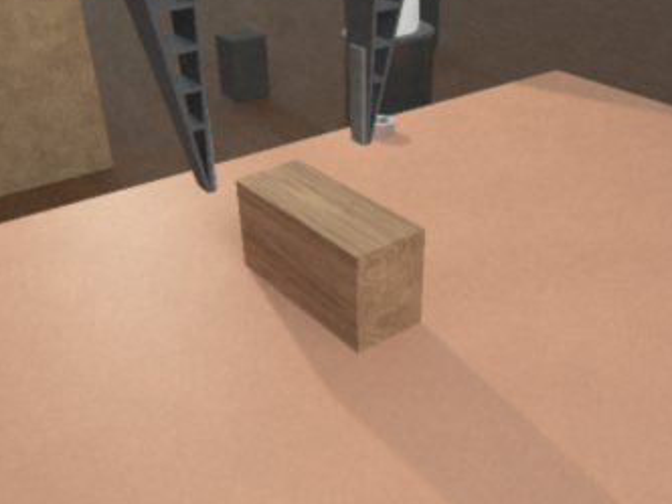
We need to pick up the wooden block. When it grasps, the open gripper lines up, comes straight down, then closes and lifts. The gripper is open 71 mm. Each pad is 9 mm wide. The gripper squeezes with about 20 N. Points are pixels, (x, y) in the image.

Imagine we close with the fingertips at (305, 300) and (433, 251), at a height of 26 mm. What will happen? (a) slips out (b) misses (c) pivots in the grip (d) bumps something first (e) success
e
